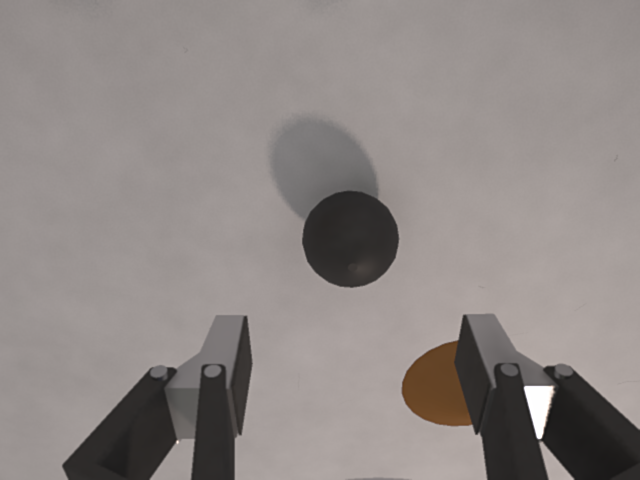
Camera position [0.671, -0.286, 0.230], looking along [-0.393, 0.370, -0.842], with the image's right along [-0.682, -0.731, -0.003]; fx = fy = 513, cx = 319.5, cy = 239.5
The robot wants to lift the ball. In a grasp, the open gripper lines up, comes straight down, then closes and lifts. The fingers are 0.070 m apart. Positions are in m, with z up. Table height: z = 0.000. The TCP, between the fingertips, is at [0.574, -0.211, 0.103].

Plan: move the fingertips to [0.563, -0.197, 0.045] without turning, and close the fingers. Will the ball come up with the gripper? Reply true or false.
false
